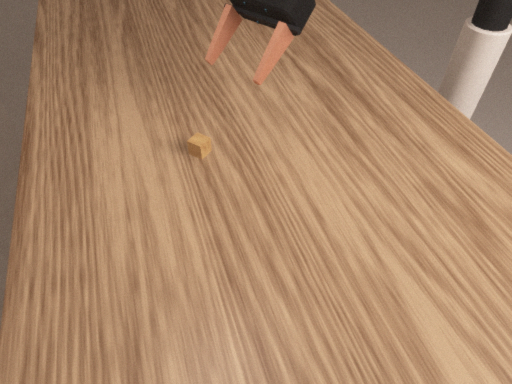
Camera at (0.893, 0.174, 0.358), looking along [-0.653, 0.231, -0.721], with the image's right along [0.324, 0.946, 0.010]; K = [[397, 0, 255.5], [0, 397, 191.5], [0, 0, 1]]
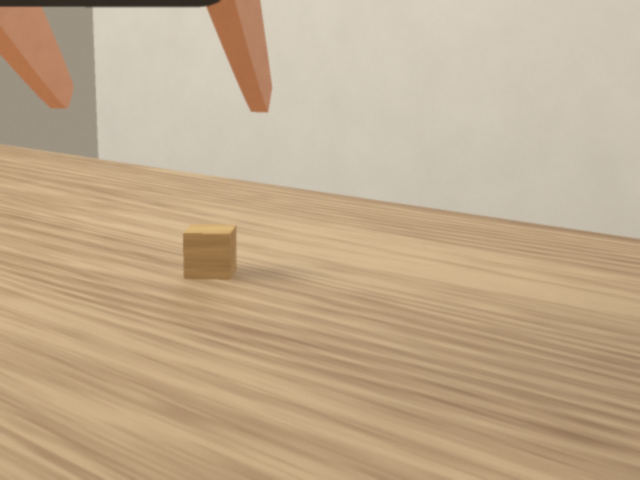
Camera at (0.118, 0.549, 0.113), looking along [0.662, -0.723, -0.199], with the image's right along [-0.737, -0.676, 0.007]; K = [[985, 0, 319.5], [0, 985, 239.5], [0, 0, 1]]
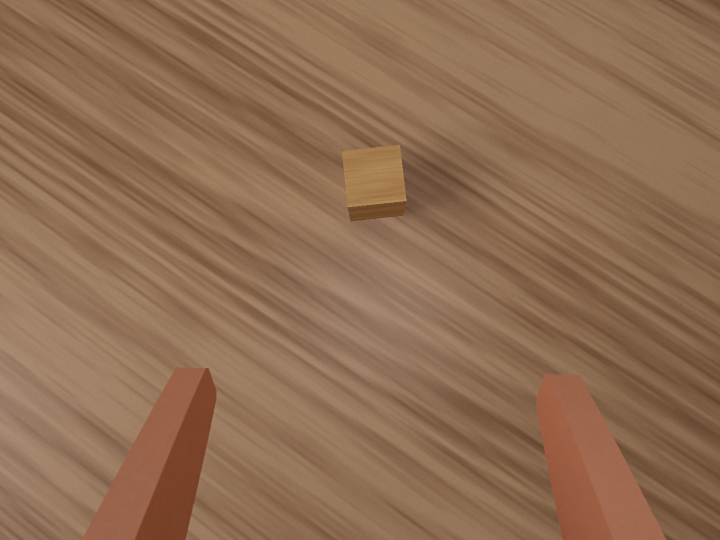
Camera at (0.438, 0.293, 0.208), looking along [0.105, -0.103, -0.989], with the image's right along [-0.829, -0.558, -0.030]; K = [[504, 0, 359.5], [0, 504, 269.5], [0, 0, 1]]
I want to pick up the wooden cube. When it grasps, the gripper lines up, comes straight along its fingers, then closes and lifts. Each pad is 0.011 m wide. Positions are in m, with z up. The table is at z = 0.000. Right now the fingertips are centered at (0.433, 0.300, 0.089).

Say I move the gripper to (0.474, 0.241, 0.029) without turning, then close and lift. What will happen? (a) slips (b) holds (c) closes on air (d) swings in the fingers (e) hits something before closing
c

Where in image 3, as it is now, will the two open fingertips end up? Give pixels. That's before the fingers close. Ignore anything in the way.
(269, 170) and (475, 171)

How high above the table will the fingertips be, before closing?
0.029 m

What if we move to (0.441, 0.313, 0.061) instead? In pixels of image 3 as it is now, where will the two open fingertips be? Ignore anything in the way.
(193, 393) and (459, 398)

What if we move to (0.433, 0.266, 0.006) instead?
(328, 292) and (518, 295)

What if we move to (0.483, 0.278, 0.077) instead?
(126, 202) and (405, 204)

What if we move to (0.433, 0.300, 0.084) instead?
(216, 377) and (533, 383)

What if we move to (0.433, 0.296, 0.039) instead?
(268, 357) and (498, 361)

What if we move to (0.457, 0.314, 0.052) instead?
(163, 363) and (410, 368)

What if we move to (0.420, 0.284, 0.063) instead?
(311, 352) and (580, 357)
